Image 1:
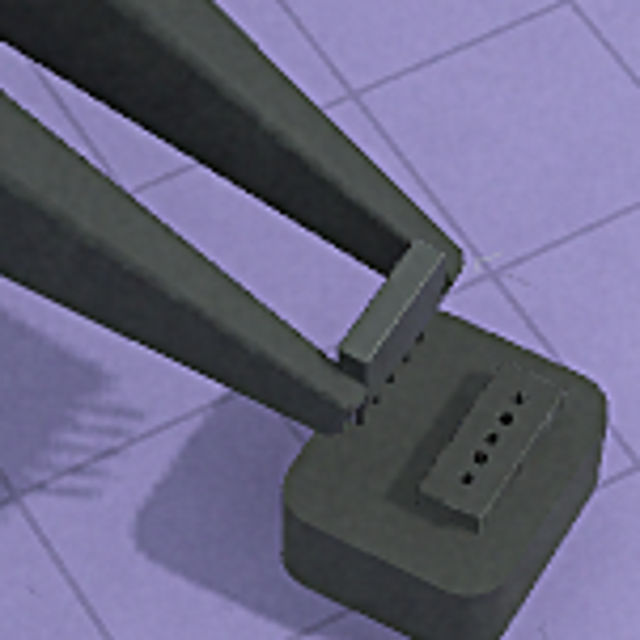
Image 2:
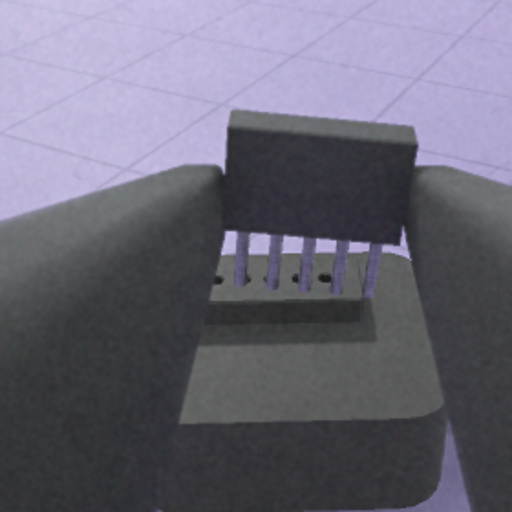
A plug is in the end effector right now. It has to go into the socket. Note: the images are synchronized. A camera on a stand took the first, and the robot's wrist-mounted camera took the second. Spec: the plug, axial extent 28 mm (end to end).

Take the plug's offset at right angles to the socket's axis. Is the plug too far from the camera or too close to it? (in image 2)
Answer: Too close to the camera, by 19 mm.
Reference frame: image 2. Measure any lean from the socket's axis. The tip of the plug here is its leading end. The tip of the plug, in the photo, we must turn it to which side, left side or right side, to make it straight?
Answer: right
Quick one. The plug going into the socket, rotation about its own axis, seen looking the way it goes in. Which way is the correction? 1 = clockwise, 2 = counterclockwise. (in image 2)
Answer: 2
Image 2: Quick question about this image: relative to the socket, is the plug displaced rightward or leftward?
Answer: It's displaced rightward.
